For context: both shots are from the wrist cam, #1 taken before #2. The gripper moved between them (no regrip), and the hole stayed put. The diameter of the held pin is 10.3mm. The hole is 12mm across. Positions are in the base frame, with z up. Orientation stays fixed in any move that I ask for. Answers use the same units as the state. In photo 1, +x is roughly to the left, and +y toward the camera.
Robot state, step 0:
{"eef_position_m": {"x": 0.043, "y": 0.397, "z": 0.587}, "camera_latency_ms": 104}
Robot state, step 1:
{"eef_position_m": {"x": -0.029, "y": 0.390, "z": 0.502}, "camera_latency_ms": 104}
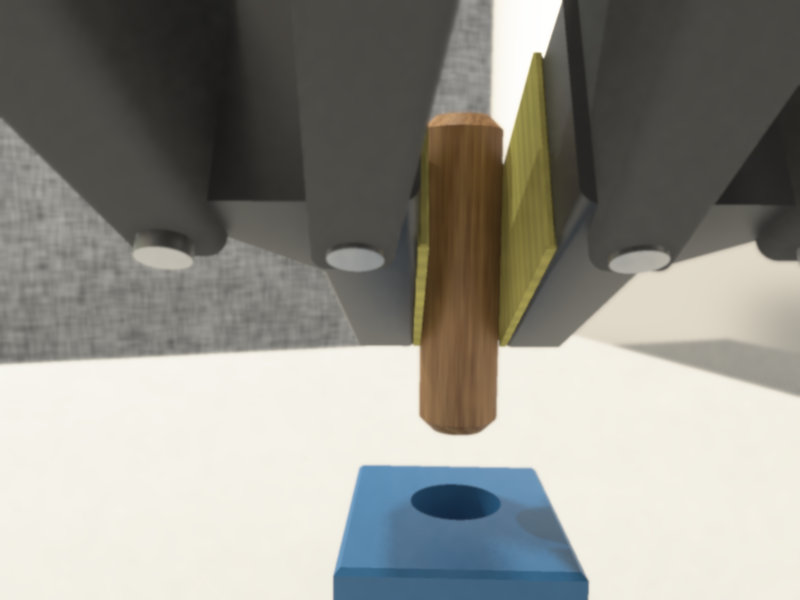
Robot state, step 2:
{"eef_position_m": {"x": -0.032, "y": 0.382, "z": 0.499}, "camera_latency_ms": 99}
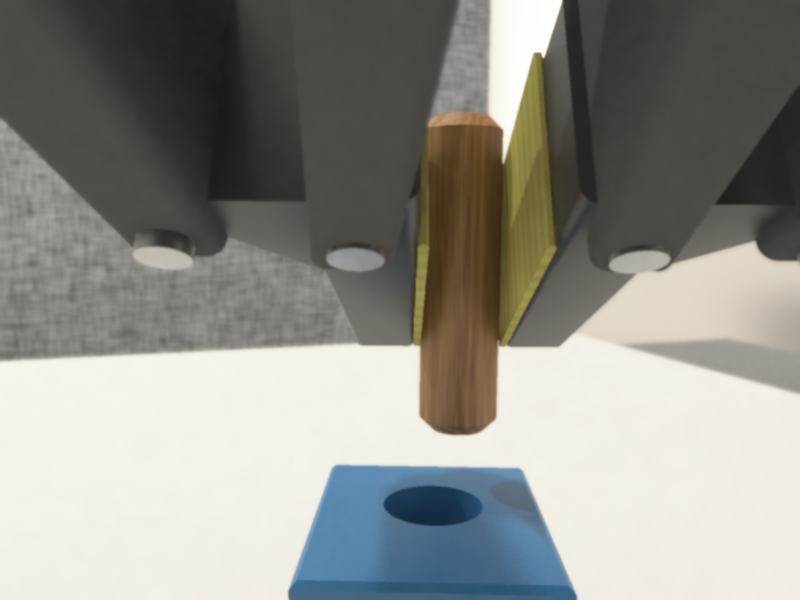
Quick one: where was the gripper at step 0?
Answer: {"x": 0.043, "y": 0.397, "z": 0.587}
